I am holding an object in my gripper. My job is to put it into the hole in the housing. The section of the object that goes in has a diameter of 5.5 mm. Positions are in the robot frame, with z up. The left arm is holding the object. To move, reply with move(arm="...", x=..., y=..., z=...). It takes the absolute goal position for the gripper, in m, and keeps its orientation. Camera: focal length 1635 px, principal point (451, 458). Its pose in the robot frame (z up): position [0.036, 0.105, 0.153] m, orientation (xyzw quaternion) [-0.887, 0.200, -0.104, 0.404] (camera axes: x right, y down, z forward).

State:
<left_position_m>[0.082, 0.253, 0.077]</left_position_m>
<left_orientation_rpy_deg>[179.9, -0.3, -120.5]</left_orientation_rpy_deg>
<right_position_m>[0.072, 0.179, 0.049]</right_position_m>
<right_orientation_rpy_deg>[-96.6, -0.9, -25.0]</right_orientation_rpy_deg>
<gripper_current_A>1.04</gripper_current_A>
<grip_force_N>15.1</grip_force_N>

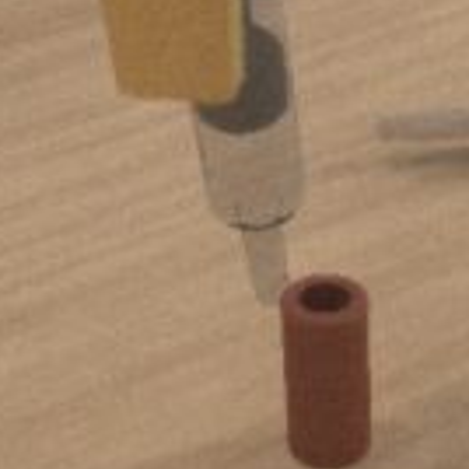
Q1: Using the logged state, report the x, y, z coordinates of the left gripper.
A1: [0.082, 0.253, 0.077]

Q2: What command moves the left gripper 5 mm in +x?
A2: move(arm="left", x=0.087, y=0.253, z=0.077)
